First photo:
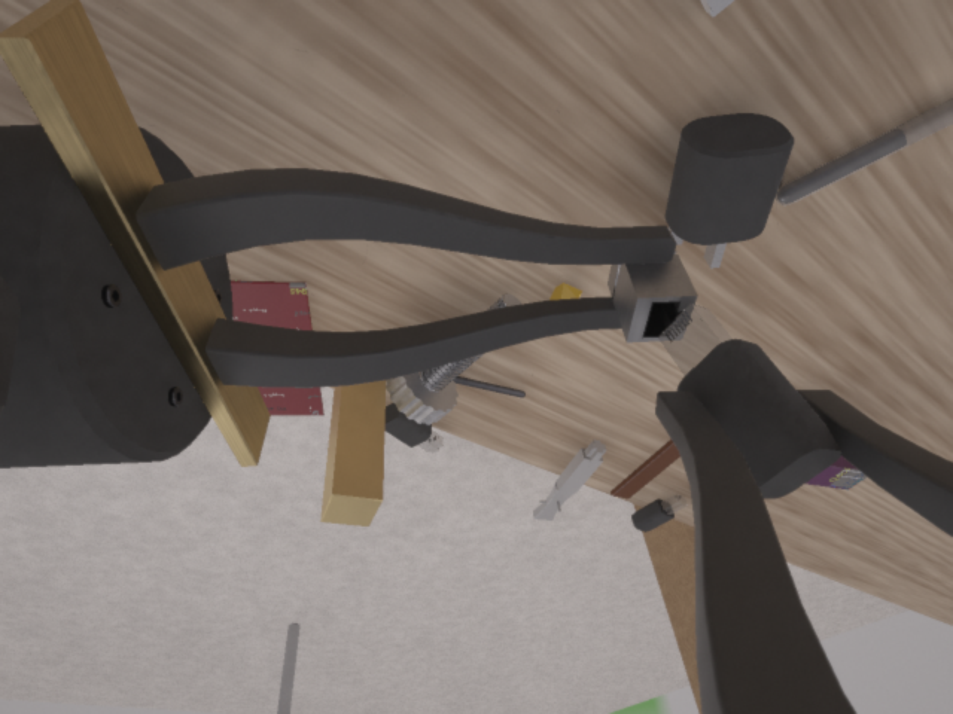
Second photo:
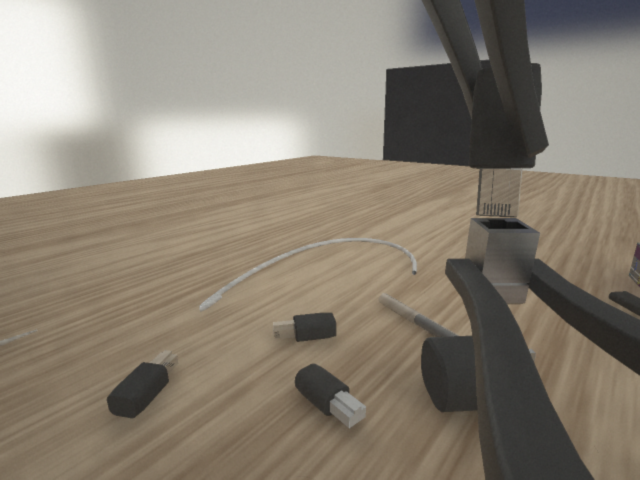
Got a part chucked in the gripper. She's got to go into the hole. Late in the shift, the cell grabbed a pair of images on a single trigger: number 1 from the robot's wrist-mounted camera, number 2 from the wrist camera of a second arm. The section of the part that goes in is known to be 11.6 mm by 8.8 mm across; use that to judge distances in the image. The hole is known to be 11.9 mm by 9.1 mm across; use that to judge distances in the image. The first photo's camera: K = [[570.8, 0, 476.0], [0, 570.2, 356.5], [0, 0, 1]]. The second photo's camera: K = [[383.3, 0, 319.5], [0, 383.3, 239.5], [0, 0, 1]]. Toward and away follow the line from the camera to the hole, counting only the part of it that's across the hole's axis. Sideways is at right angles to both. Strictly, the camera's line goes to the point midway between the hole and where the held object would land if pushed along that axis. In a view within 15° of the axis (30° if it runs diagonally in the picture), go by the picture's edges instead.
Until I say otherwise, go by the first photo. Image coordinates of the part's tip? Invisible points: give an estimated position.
(682, 322)

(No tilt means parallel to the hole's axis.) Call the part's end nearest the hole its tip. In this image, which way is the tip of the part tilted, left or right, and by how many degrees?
Left, 10.7 degrees

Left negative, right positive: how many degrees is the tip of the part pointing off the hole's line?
-10.7°

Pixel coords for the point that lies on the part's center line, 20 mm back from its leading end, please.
(728, 384)

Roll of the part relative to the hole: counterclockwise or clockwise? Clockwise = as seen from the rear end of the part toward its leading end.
Clockwise

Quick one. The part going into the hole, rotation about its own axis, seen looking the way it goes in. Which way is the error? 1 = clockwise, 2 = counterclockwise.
1

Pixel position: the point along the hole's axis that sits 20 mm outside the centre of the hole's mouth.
(685, 382)

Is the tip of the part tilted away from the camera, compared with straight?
No

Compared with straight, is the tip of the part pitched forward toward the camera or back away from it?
The tip is pitched forward toward the camera.

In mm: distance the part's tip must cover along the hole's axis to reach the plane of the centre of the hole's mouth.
1.4 mm

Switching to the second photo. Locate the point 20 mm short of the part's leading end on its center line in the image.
(502, 151)

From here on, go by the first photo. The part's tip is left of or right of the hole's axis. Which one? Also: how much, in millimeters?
Right, 4.3 mm

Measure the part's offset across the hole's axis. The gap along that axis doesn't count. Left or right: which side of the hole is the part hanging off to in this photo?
right

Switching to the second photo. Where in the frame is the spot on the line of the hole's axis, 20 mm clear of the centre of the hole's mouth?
(515, 158)

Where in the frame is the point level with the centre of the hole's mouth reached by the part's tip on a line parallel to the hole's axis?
(496, 220)

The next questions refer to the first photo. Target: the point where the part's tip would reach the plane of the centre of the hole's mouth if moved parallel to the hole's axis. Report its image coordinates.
(680, 318)

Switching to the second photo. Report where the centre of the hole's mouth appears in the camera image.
(503, 225)

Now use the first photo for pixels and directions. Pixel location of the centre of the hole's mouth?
(660, 320)

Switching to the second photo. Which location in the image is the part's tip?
(497, 216)

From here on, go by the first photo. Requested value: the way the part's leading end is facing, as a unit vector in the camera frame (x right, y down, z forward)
[-0.27, -0.71, 0.65]
